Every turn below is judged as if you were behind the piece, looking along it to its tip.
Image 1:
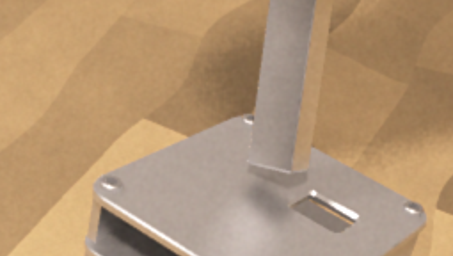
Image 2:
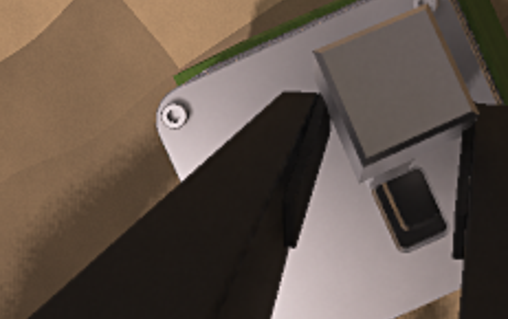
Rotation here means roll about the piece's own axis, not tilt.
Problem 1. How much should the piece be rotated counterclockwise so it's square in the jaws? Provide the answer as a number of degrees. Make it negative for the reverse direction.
-28.9
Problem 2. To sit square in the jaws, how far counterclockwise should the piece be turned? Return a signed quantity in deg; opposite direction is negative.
-28.9
